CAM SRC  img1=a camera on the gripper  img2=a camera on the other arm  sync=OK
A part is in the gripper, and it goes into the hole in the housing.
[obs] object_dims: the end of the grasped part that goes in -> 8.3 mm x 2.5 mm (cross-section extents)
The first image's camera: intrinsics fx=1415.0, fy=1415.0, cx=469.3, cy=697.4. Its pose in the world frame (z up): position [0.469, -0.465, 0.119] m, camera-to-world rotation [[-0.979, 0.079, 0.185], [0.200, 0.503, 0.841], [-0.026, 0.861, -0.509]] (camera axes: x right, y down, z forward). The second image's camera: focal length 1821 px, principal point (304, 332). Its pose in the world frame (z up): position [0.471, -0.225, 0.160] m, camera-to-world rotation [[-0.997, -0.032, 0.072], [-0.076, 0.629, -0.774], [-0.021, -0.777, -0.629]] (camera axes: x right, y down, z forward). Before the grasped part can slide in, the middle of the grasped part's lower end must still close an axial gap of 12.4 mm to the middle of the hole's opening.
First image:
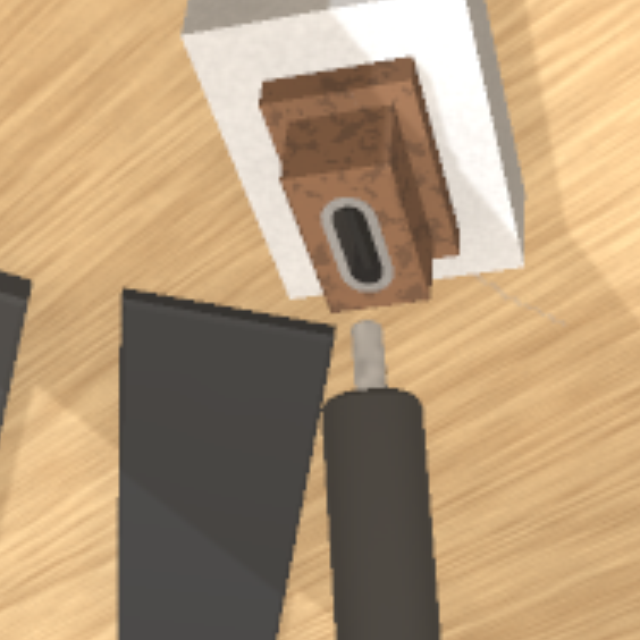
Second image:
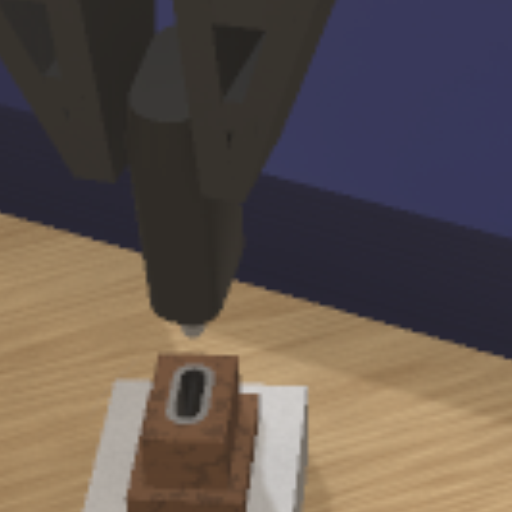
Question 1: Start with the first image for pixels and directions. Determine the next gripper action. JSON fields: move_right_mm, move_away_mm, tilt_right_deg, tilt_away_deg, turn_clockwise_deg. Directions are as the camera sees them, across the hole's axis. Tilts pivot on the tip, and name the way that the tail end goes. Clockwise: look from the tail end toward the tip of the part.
{"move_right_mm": -1.6, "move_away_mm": 1.1, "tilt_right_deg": -8, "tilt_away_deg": -18, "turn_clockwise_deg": -12}

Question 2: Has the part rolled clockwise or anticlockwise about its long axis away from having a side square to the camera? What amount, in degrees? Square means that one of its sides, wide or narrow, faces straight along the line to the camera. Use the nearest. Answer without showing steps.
anticlockwise, 1°
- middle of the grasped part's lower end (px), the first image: (368, 342)
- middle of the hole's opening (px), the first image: (358, 246)
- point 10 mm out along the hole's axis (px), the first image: (350, 328)
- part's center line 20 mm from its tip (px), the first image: (384, 573)
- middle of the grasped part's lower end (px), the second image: (201, 308)
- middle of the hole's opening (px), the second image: (190, 393)
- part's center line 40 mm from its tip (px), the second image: (176, 83)
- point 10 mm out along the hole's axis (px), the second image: (185, 327)
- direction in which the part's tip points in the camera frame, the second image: [0.01, 0.51, 0.86]
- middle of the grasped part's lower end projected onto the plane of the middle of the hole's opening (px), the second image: (207, 391)
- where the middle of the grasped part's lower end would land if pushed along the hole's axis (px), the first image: (377, 238)
